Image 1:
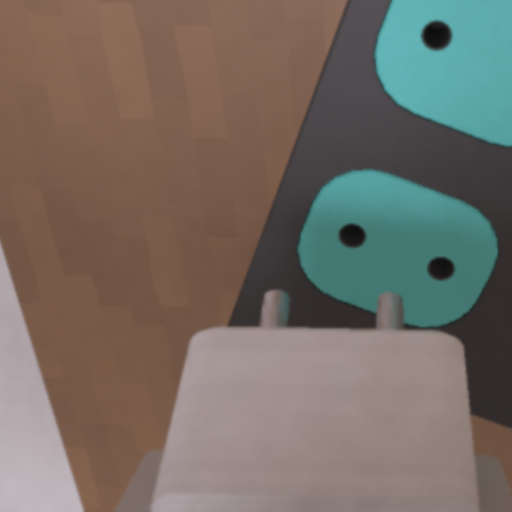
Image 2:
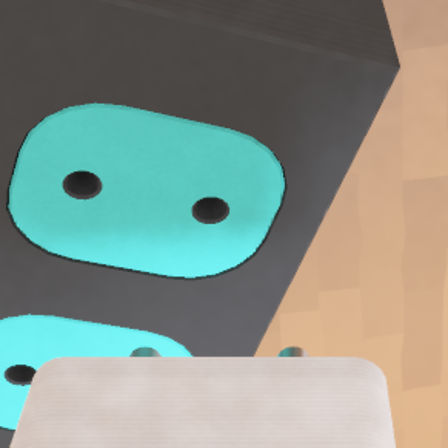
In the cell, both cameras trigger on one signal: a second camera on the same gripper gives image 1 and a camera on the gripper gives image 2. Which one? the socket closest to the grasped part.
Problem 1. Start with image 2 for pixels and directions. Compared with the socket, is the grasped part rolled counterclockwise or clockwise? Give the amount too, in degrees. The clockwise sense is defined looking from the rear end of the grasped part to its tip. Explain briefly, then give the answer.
Across its tip, its midline runs from (130, 358) to (309, 358)
Matched to the socket, that would run from (133, 333) to (304, 382)
So it's rolled about 19° counterclockwise
Answer: 19 deg counterclockwise
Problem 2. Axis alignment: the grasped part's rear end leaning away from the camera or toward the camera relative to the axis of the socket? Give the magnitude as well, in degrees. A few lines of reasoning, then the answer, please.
If it were straight, the grasped part would be seen about 52° from end-on
It's seen about 36° from end-on
Its rear end leans 52 - 36 = 16° toward the camera, so its tip points away from the camera
Answer: 16 deg toward
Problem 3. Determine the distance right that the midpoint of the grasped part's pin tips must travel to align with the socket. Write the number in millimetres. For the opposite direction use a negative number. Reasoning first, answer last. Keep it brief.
Tip at (219, 358), socket at (147, 198)
Gap along the axis ≈ 25.1 mm
Pushed straight in, it lands at (214, 219)
Its miss has a component of 67.0 px right
Scale that way ≈ 6.88 px/mm
Offset = 67.0 / 6.88 = 9.7 mm
Answer: -9.7
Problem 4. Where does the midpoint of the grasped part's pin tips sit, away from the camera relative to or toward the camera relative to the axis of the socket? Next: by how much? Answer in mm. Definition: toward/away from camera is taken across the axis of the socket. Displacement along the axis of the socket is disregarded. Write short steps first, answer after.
Image 2: tip at (219, 358), socket at (147, 198)
Image 1: tip at (333, 297), socket at (396, 252)
Let g be the gap along the axis, d the offset away from image 2's camera, and s the offset to the right in image 2
s ≈ 9.7 mm
In image 2 it looks 20.3 mm out along the axis: 0.69 g + 0.72 d - 0.03 s = 20.3
In image 1 it looks 8.6 mm out along the axis: 0.5 g - 0.87 d = 8.6
Solving: g = 25.1 mm, d = 4.5 mm
Answer: 4.5 mm away
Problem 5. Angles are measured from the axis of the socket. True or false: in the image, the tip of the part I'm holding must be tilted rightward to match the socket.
False
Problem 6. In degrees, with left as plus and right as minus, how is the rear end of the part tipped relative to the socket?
+5°
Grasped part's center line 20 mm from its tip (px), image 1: (327, 400)
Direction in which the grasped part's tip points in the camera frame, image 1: [0.00, -0.61, 0.79]
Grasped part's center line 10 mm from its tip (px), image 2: (215, 409)
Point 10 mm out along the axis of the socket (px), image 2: (145, 249)
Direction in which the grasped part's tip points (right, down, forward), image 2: [0.00, -0.37, 0.93]
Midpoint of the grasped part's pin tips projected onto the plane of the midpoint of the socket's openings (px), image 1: (349, 227)
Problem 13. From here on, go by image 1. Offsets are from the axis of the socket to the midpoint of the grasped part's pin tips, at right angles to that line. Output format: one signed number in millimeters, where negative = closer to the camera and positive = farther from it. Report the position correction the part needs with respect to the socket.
3.9
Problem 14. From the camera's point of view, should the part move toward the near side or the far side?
Toward the far side.
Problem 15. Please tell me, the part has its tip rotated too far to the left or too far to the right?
Too far to the left.
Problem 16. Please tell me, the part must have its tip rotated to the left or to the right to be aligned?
To the right.
